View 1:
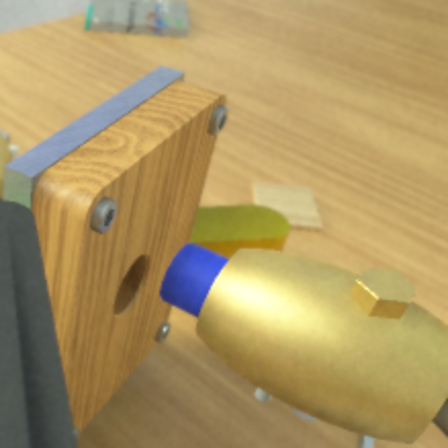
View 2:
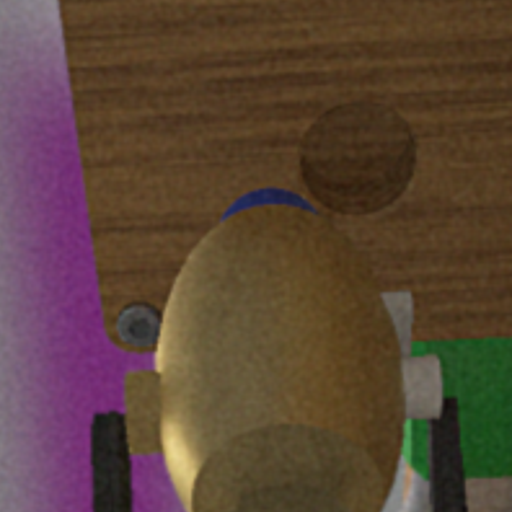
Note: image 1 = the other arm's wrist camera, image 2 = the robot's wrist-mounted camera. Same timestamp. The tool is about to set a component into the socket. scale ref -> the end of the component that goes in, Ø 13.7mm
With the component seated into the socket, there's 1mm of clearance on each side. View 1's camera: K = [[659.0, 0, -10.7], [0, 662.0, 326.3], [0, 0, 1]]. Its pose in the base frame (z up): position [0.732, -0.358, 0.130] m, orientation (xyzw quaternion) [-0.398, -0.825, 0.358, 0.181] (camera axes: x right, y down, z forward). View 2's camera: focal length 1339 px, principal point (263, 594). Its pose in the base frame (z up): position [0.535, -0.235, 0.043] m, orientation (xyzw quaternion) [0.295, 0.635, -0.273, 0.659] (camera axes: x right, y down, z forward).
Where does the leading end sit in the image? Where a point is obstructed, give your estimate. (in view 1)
(176, 271)
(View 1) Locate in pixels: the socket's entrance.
(132, 286)
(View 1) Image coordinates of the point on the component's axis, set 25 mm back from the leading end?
(288, 324)
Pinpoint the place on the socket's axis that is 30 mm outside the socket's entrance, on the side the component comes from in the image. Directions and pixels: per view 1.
(253, 341)
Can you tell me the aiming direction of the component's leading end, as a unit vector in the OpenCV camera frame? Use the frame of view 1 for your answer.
[-0.76, -0.46, 0.46]
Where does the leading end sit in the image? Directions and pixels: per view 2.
(270, 233)
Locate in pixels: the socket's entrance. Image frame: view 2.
(358, 163)
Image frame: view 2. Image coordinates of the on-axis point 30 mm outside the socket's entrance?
(375, 276)
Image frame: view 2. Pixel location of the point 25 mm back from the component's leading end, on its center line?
(277, 343)
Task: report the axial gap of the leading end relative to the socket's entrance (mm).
11 mm
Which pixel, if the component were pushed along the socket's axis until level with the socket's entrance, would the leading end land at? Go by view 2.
(268, 195)
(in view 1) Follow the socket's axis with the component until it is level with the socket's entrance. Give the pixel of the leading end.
(131, 252)
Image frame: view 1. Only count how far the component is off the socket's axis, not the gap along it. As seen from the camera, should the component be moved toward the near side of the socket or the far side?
far
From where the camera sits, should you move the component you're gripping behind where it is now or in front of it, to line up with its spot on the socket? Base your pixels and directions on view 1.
Behind
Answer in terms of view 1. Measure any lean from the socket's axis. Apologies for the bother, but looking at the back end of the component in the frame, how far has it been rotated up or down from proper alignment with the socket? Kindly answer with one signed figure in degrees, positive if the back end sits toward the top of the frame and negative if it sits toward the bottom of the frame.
-2°
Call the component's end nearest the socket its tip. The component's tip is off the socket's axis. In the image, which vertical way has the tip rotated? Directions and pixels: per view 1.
Up
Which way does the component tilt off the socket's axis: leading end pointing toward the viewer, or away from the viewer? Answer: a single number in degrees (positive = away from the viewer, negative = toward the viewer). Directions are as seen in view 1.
1
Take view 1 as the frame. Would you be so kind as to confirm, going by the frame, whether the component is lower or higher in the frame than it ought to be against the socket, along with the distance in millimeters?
Higher, 7 mm
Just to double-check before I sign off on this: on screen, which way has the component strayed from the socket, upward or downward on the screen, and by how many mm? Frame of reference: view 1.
Upward, 7 mm
